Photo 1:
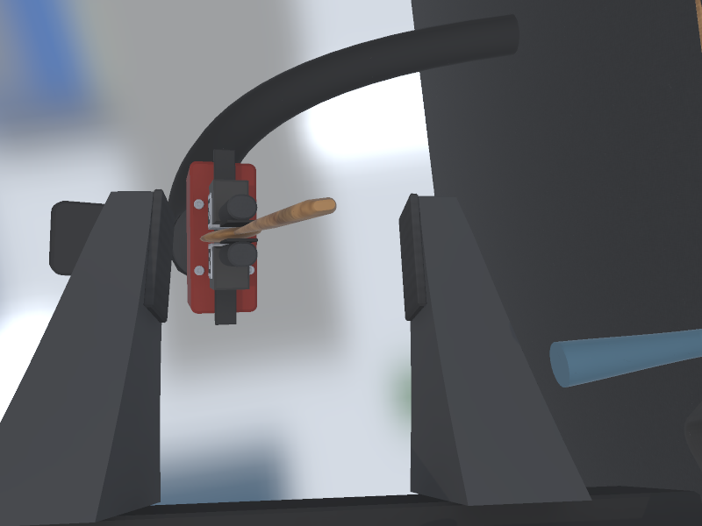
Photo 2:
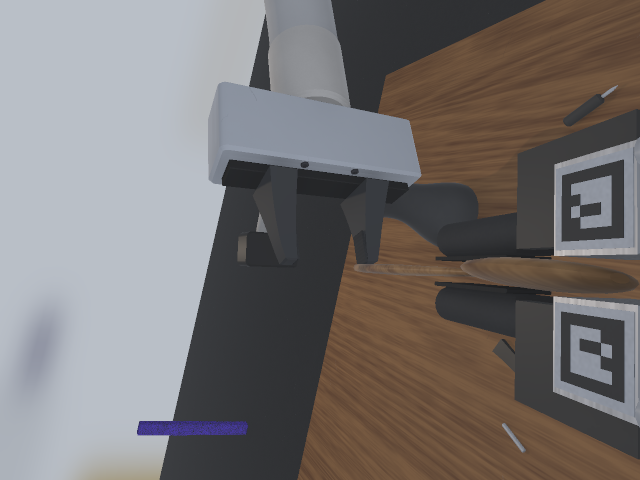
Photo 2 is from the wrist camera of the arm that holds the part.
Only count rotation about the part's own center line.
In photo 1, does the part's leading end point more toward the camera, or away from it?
Toward
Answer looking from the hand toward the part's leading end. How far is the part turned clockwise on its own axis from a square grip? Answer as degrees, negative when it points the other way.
+8
